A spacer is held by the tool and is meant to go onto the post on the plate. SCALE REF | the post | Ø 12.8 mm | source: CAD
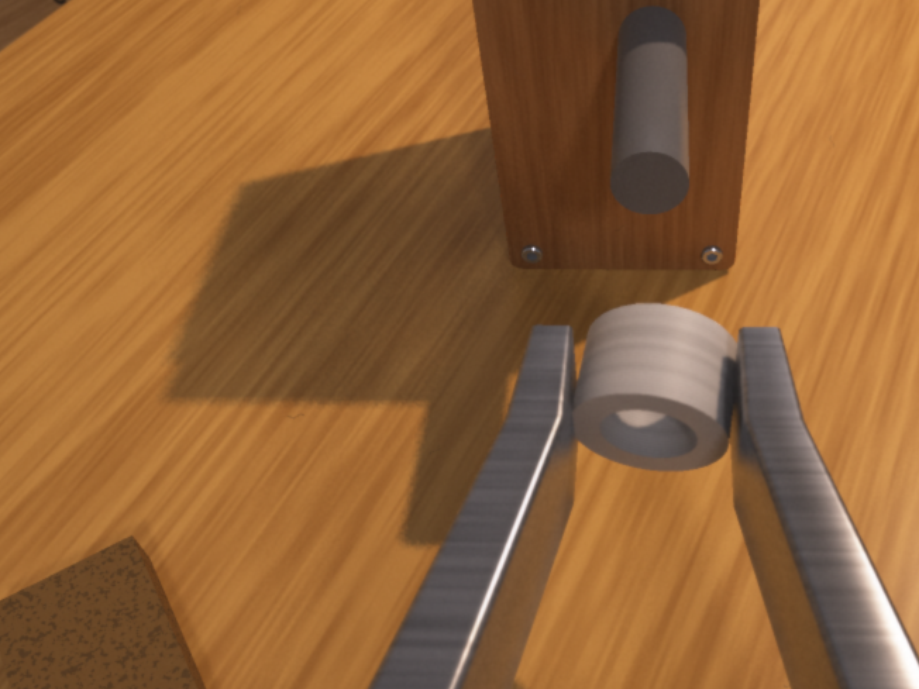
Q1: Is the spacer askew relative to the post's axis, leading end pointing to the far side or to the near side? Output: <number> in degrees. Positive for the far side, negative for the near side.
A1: -9

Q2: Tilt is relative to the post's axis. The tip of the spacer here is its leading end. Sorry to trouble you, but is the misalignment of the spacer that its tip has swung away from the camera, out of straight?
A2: No

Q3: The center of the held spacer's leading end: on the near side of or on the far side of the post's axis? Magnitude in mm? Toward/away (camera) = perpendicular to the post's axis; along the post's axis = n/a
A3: Far side, 2.2 mm

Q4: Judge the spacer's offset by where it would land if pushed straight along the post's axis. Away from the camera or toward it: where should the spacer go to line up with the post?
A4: Toward it

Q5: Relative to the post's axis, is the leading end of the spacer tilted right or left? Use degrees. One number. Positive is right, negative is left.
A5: 8
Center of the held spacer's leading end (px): (663, 347)
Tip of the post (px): (649, 184)
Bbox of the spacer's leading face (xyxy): [588, 302, 739, 387]
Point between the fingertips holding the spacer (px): (654, 376)
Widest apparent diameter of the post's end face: 79 px
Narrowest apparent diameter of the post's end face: 62 px
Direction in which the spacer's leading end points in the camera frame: [0.16, -0.86, 0.48]
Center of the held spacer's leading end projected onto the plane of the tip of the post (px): (663, 194)
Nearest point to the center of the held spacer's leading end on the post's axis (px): (646, 337)
